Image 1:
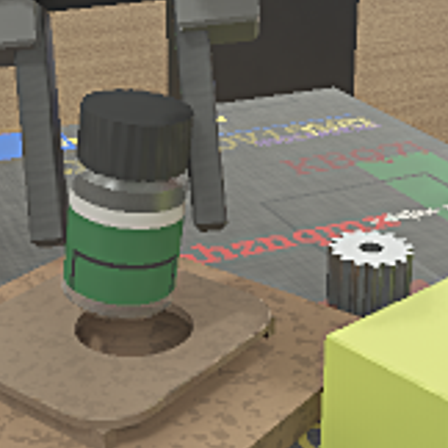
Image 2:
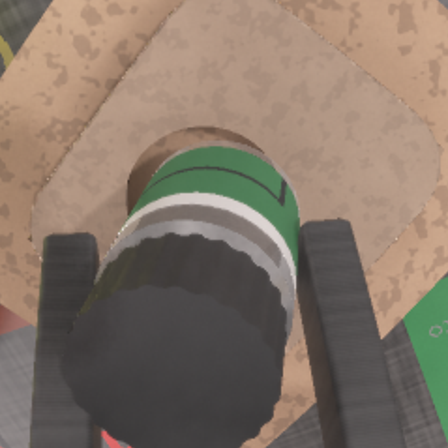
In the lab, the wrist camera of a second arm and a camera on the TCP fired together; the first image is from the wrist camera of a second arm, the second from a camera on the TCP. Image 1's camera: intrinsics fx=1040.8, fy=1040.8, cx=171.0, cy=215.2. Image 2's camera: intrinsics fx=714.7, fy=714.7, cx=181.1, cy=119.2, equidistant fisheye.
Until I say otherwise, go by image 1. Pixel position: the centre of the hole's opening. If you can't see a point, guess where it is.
x=133, y=325

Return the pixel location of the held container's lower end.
x=117, y=297

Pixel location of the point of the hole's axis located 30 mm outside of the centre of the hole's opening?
x=129, y=205

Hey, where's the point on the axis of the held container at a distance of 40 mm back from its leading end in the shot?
x=135, y=129

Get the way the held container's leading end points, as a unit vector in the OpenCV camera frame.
[-0.11, 0.91, 0.40]

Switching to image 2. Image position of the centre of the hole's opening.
x=203, y=201

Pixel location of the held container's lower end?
x=222, y=209

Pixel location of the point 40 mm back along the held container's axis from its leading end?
x=177, y=353

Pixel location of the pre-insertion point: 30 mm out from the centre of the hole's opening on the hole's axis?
x=198, y=289

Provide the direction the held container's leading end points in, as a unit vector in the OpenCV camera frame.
[0.18, -0.29, 0.94]

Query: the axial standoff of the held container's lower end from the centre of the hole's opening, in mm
8.6 mm

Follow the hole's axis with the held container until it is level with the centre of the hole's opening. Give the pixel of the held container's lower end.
x=222, y=189

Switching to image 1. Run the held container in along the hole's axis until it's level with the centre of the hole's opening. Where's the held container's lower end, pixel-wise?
x=118, y=330

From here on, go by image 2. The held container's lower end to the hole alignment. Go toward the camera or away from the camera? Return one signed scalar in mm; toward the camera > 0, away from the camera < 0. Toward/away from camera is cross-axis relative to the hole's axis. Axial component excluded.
-2.4

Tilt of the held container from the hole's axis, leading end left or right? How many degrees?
right, 7°

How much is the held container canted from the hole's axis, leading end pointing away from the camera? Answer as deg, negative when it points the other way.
0

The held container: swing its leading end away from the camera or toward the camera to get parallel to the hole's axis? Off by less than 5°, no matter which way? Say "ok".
ok

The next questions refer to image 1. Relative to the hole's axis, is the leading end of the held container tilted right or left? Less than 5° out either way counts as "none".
left

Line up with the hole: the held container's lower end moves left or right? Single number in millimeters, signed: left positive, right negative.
-3.5

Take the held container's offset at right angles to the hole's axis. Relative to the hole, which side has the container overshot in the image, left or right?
Left
